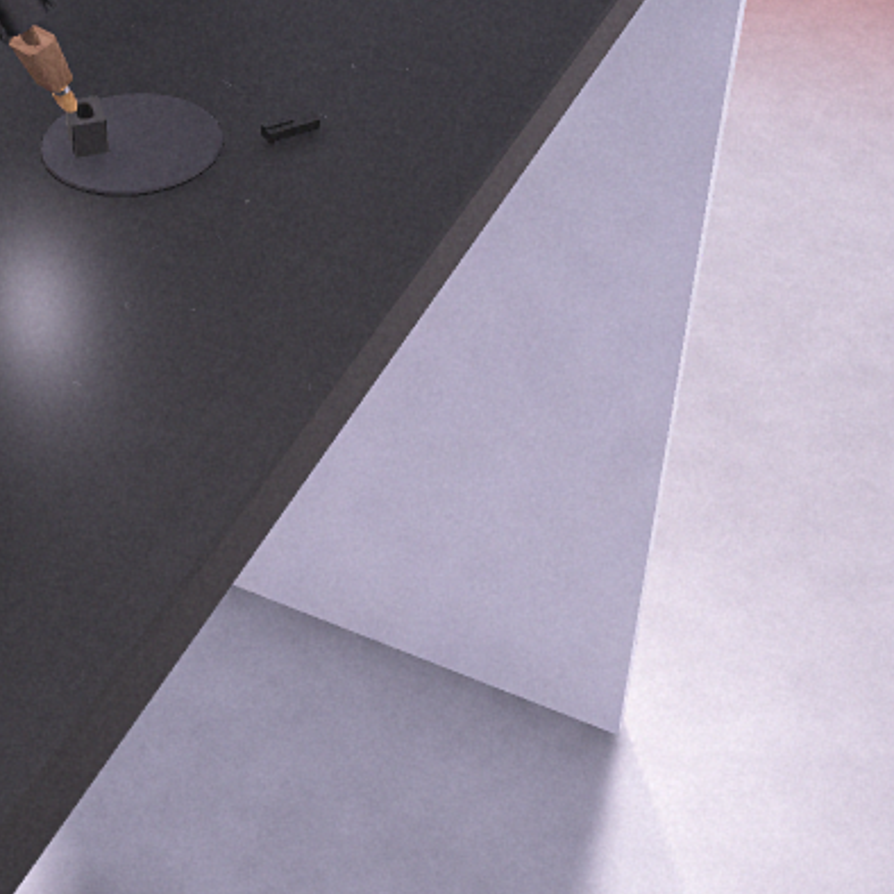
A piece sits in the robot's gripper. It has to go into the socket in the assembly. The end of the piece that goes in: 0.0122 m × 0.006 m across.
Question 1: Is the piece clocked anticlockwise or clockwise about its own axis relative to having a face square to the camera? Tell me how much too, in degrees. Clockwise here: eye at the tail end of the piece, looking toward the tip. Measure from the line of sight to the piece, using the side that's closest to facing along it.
Can't tell exactly from this view: probably between 4° clockwise and 32° anticlockwise. I'd look again from closer, or from another side.
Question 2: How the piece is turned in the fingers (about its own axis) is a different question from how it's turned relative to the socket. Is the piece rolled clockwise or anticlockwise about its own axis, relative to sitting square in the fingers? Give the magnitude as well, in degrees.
Unclear from this view: probably between 15° clockwise and 22° anticlockwise. A closer look or another angle would help.
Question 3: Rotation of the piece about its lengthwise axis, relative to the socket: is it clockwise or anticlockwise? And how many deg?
Can't tell exactly from this view: probably between 15° anticlockwise and 51° anticlockwise. A closer look or another angle would help.
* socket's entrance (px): (84, 110)
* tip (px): (70, 107)
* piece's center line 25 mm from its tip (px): (44, 62)
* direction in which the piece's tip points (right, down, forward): [0.35, 0.71, 0.61]
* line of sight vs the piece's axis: 61°
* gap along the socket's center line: 2.4 mm
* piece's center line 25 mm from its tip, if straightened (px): (63, 56)
